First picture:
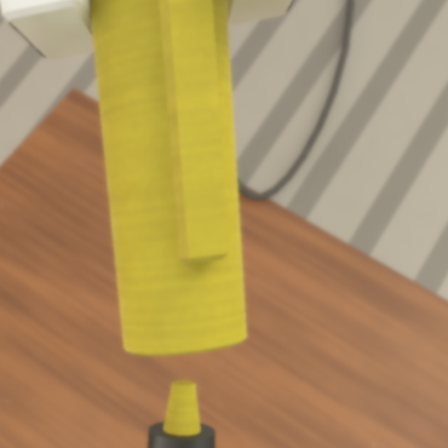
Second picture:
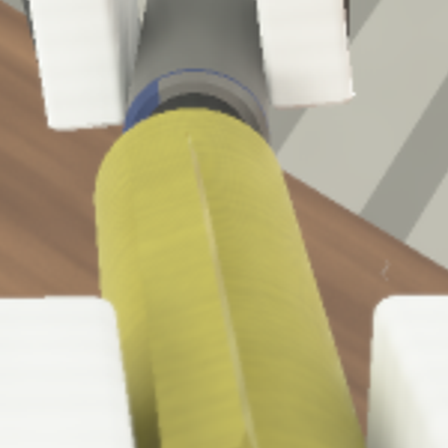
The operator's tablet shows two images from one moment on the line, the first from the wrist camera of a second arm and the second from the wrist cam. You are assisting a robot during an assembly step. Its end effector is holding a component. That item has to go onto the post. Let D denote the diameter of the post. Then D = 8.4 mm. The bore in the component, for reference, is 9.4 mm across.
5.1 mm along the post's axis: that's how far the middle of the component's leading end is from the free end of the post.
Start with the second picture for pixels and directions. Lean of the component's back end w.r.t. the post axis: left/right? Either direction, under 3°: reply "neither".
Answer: right
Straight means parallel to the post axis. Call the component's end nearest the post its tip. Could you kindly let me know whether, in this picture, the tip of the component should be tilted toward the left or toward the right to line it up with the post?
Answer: The tip should be tilted toward the right.
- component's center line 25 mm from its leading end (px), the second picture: [227, 398]
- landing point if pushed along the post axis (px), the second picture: [191, 163]
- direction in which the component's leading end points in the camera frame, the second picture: [0.02, -0.32, 0.95]
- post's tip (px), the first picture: [183, 382]
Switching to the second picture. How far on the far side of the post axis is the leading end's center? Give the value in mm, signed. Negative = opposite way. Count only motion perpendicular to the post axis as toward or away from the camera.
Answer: -4.4
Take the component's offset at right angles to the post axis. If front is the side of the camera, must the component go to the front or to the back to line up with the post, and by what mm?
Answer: To the back, 4.4 mm.
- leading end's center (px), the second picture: [189, 194]
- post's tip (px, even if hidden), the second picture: [189, 220]
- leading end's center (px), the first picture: [184, 344]
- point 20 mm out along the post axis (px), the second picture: [177, 366]
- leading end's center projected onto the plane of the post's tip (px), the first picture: [182, 391]
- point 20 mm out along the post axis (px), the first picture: [191, 196]
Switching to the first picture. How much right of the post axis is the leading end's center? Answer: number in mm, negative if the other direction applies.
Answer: -0.1
